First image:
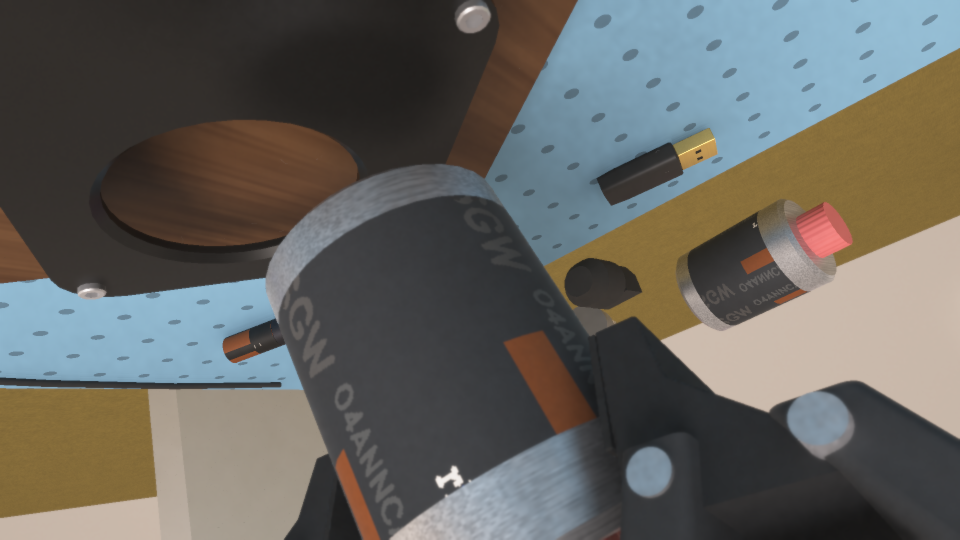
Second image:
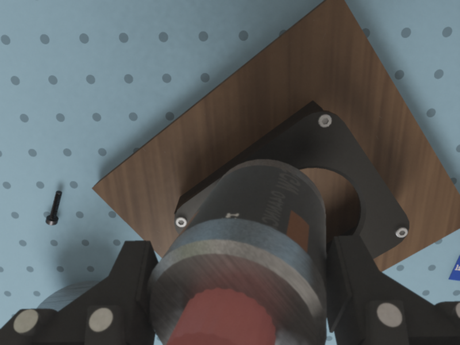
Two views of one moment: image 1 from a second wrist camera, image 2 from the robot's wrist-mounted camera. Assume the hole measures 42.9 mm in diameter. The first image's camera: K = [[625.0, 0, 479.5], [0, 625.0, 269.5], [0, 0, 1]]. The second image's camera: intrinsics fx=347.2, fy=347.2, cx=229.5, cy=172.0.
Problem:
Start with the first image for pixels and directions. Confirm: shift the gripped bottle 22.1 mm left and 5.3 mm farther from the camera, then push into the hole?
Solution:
Not yet. Tilt the gripped bottle's back end 10.1° left and 8.6° farther from the camera, pivoting on its leading end. Then make that move, and slide it straight in.
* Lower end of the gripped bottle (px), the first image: (384, 245)
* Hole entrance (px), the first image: (241, 203)
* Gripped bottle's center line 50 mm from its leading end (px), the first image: (530, 525)
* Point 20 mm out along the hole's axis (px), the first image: (258, 305)
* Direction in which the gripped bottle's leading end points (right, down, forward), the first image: [-0.46, -0.77, 0.45]
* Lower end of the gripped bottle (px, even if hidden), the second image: (267, 211)
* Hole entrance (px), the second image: (310, 217)
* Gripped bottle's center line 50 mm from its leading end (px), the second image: (235, 307)
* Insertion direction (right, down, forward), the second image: [0.02, -0.37, 0.93]
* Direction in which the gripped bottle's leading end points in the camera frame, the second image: [0.24, -0.35, 0.91]
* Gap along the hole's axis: 16.1 mm
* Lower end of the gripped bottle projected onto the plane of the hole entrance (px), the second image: (263, 192)
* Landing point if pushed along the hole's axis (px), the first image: (364, 166)
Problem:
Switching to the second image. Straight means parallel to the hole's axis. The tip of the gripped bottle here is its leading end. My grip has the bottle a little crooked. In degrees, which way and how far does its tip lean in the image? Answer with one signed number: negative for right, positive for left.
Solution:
-12.3°
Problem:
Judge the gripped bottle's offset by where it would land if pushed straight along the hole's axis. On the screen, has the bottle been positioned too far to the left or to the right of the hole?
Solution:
It has been positioned too far to the left.
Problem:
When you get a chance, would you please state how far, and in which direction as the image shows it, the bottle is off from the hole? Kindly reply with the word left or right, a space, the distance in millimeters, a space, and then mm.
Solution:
left 15.2 mm
